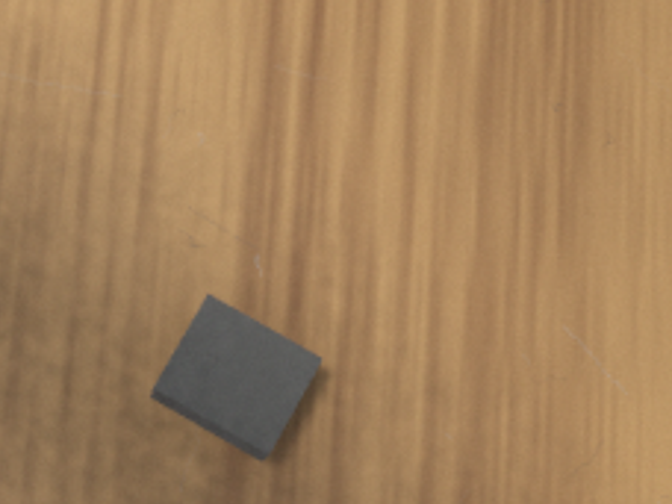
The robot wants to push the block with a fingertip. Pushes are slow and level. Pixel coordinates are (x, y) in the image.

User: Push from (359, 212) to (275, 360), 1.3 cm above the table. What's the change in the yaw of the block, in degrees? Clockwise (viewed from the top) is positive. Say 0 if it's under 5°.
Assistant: 15
